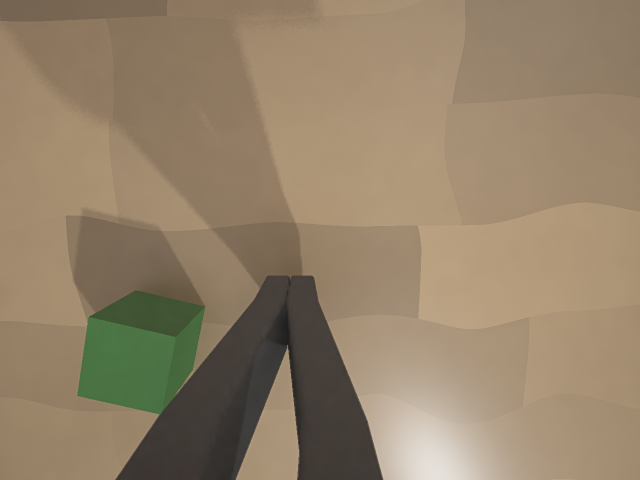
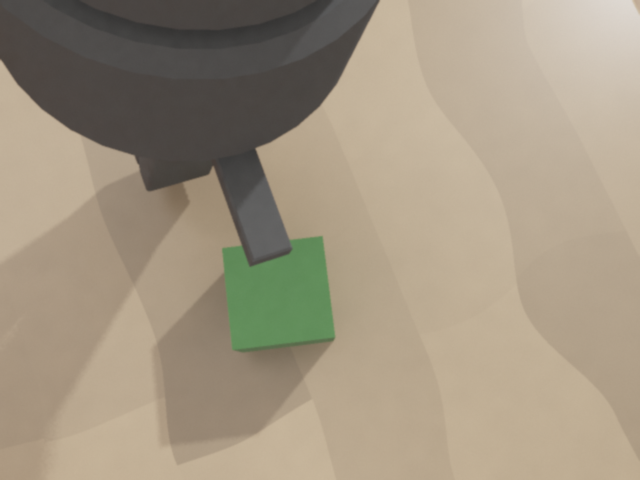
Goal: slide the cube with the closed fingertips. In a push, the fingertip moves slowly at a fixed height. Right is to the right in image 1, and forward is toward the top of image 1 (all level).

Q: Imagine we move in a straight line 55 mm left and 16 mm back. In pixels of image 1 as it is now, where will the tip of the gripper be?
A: (161, 336)

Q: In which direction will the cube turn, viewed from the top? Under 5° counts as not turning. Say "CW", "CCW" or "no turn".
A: CCW
